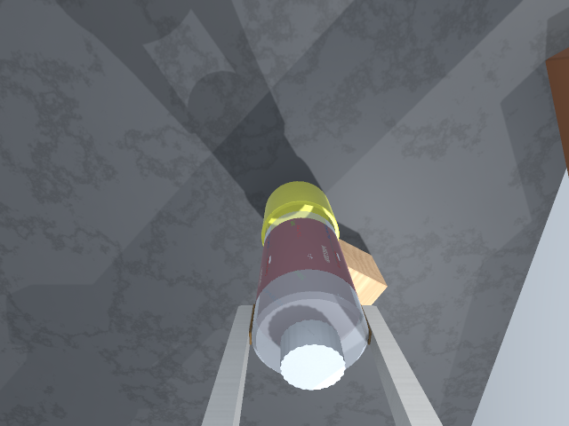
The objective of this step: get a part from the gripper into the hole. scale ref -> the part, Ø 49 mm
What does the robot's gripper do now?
It's lined up and straight, so push it straight in.
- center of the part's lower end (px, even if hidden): x=300, y=242
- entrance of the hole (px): x=300, y=237
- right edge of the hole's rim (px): x=335, y=233
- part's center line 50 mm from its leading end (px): x=305, y=290
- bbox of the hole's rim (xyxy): [265, 204, 335, 266]
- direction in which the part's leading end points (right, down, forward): [0.00, -0.40, 0.92]
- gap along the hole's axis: 8.3 mm
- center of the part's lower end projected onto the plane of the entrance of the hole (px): x=299, y=237
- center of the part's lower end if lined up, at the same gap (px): x=300, y=243
